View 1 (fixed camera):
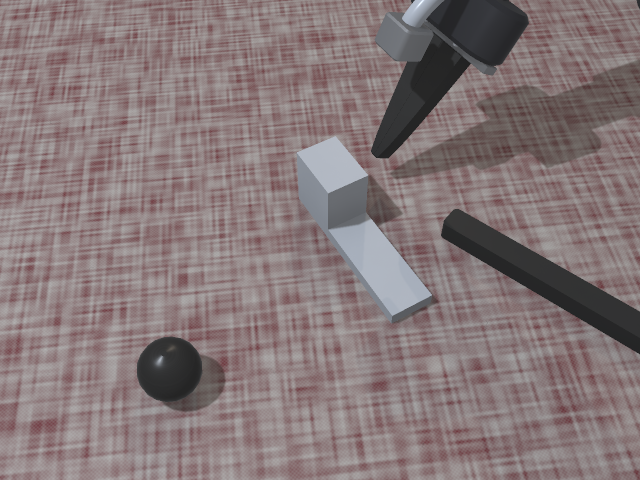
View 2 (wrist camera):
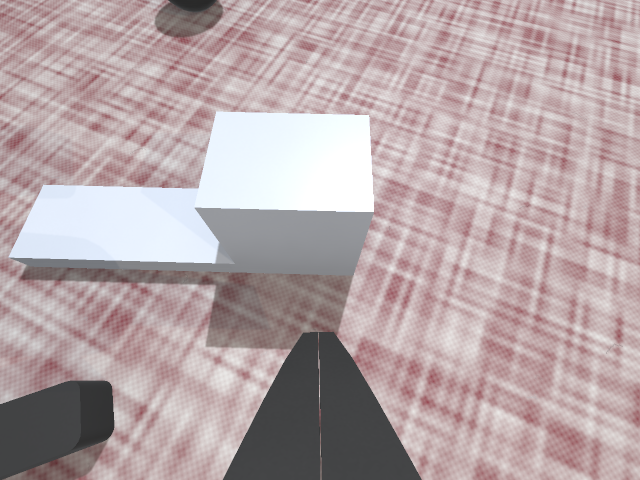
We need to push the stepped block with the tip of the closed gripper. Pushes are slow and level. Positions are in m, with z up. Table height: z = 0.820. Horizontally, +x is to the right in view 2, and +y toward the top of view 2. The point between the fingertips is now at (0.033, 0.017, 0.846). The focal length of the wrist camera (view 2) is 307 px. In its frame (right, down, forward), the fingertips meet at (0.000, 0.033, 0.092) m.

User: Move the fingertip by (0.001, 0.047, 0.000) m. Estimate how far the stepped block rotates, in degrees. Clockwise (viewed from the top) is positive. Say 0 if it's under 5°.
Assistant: -15

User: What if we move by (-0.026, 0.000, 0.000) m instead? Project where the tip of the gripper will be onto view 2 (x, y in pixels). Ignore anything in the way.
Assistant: (231, 351)

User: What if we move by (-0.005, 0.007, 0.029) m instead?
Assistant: (295, 305)

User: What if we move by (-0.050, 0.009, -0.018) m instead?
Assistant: (182, 329)
